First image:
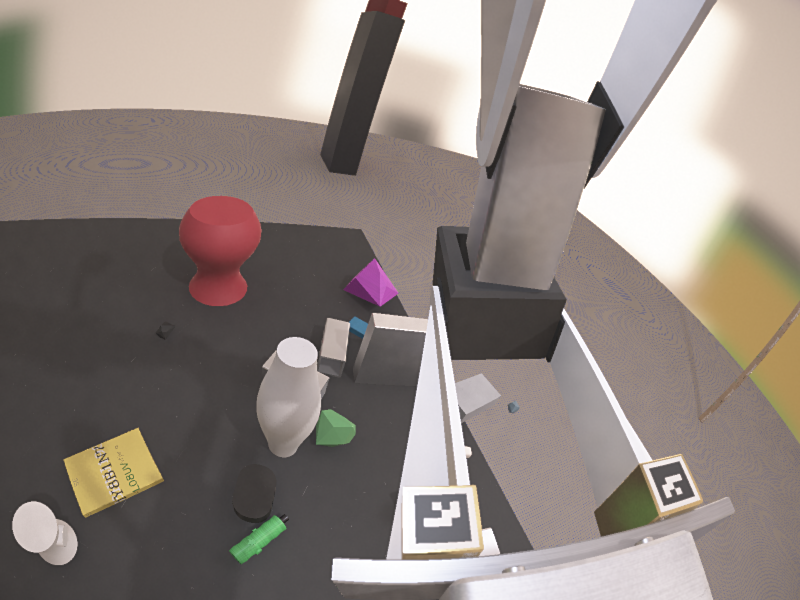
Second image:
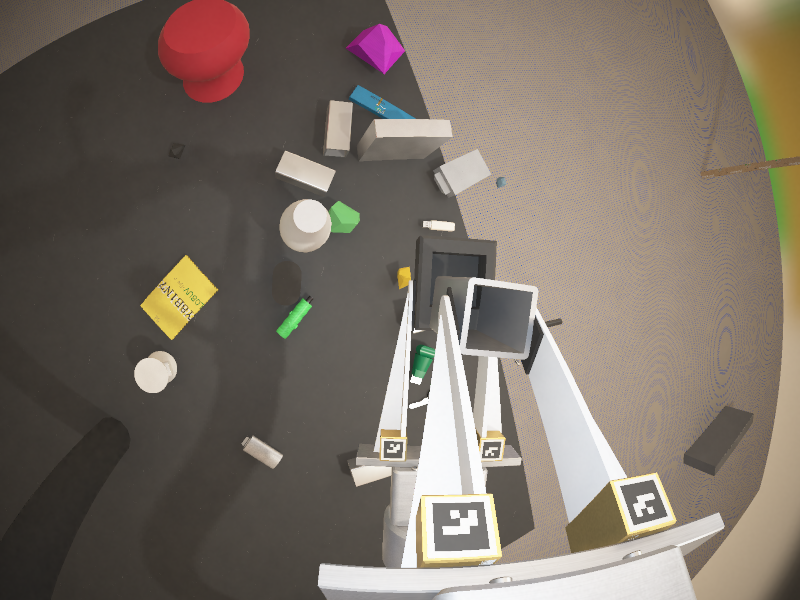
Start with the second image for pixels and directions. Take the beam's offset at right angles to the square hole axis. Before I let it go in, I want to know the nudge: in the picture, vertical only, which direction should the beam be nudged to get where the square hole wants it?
Up
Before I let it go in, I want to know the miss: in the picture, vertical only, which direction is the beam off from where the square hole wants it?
Down
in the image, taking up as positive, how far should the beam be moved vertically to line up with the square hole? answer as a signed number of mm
+14 mm
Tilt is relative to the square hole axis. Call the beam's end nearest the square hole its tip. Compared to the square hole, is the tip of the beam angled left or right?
Left.
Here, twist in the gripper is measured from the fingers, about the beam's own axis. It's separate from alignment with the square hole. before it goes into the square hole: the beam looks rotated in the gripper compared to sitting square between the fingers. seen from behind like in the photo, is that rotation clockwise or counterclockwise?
clockwise
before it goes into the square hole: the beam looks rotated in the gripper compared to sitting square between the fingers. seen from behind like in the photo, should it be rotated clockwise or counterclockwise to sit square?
counterclockwise
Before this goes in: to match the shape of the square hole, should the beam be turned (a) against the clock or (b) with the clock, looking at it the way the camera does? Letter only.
a
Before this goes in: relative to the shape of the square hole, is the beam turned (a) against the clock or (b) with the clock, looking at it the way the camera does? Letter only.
b
